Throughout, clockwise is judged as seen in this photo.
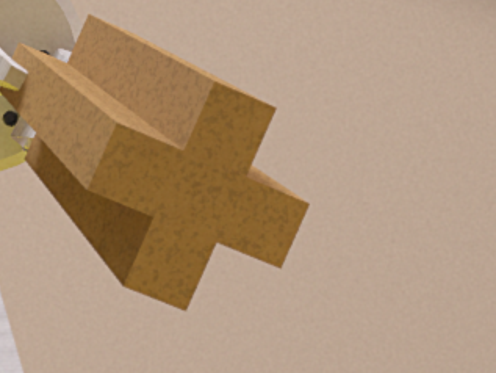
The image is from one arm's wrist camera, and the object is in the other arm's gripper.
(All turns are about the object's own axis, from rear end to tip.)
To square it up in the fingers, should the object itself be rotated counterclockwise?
no
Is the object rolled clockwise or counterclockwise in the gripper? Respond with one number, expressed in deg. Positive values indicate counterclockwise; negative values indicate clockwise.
6
